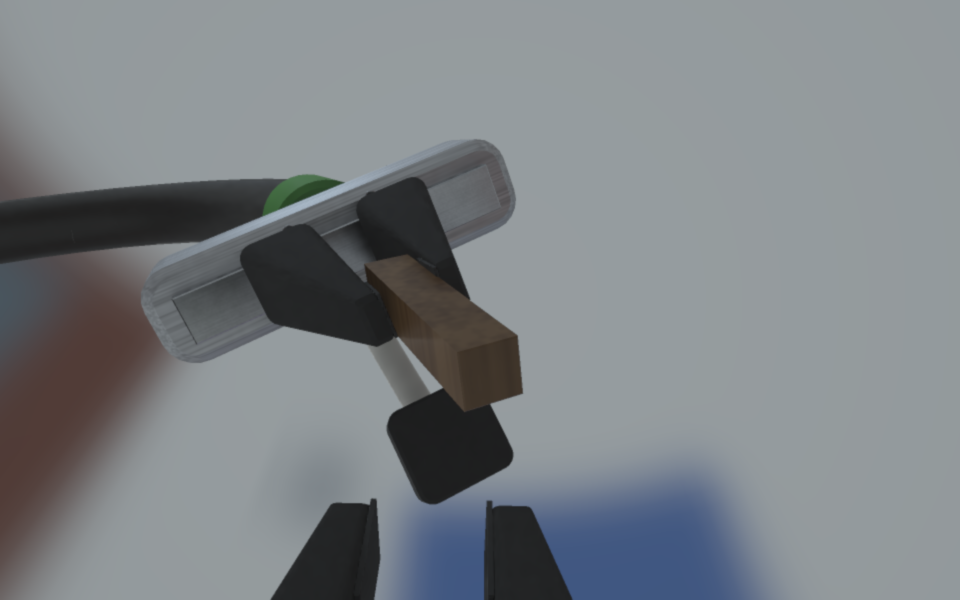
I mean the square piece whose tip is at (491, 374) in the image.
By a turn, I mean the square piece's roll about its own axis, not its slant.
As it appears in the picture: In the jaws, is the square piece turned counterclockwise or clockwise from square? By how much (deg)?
12.6 deg clockwise

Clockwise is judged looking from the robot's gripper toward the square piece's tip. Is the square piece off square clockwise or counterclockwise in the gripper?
counterclockwise

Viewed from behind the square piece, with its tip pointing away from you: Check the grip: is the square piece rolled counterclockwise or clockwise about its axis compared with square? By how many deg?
12.6 deg counterclockwise
